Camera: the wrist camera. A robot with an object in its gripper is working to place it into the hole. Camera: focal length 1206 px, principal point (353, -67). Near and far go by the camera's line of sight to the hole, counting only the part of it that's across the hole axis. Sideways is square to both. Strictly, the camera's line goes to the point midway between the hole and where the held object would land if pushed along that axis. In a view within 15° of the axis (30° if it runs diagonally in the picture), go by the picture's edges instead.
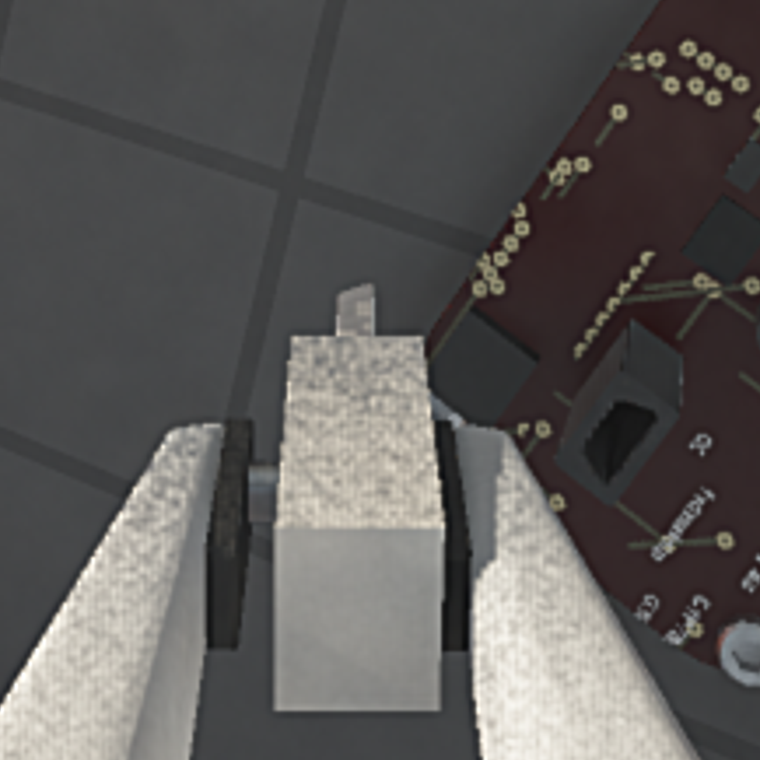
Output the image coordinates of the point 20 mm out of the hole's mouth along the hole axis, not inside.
(595, 536)
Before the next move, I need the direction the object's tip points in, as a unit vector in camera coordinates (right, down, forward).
[-0.01, -0.19, 0.98]
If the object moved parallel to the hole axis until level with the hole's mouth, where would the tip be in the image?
(382, 288)
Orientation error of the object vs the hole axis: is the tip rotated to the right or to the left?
left
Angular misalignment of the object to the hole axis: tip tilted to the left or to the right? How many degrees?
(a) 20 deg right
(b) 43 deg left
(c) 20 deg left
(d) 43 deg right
c
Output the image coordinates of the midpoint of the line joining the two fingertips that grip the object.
(339, 461)
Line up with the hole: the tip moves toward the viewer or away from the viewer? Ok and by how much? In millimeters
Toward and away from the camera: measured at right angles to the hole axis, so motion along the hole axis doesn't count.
0.5 mm away
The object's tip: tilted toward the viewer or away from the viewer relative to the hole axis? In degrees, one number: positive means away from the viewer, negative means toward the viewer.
-3
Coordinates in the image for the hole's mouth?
(615, 438)
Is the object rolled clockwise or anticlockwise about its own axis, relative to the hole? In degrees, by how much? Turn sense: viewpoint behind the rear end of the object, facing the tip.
31 deg anticlockwise
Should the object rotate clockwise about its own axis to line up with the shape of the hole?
yes
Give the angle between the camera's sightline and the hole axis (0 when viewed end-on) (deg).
22
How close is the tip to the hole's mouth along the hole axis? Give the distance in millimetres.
9.8 mm
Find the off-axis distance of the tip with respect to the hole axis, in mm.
26.2
